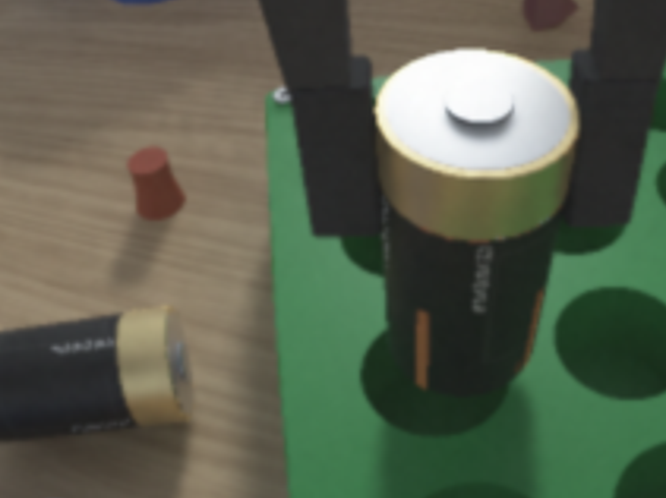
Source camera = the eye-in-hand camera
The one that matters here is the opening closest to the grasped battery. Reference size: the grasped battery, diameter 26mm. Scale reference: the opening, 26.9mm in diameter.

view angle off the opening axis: 34.2°
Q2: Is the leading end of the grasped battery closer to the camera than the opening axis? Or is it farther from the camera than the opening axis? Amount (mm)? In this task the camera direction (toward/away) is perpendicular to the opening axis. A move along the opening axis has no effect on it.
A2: 4 mm farther
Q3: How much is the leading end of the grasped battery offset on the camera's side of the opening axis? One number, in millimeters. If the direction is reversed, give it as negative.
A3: -4
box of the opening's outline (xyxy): [360, 313, 509, 437]
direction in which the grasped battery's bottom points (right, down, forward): [0.01, 0.68, 0.74]
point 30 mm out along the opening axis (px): x=436, y=258
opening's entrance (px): x=435, y=372
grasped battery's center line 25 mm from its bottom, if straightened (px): x=465, y=233
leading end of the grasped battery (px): x=460, y=333
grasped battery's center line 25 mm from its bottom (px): x=468, y=238
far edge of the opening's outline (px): x=438, y=313
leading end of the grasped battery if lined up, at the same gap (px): x=435, y=350
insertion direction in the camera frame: [0.02, 0.71, 0.71]
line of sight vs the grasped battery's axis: 34.9°
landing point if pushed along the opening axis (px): x=459, y=355
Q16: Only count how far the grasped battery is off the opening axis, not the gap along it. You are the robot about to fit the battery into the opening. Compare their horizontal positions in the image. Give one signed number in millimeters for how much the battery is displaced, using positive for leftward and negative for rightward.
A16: -4 mm
